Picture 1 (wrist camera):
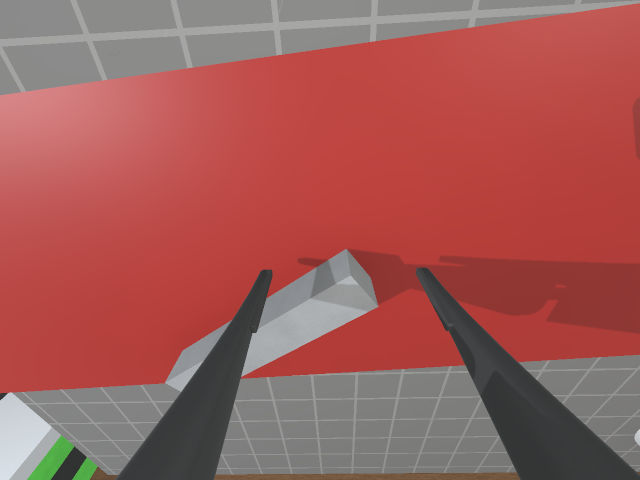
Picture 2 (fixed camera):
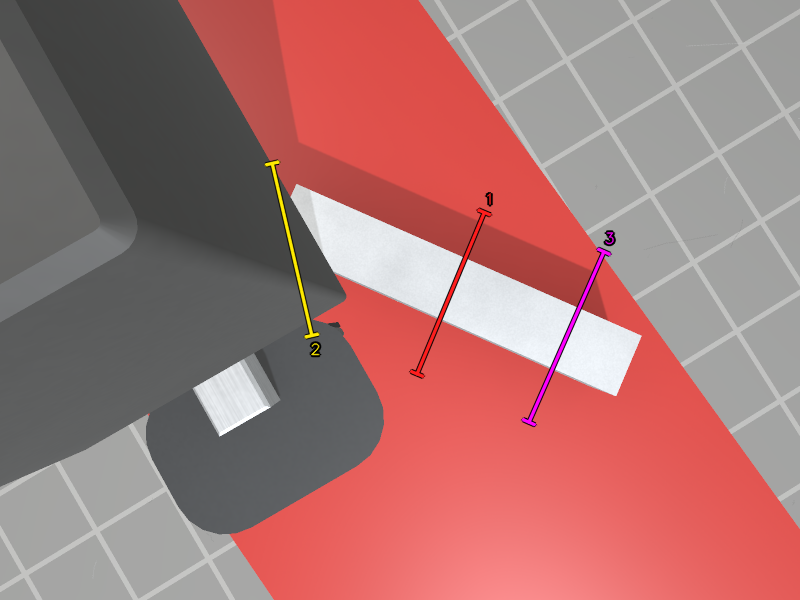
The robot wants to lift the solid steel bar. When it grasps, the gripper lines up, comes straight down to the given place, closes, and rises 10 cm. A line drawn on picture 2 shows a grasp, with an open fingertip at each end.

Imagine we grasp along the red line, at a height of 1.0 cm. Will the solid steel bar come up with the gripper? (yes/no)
yes

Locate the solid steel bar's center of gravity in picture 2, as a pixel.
(451, 290)
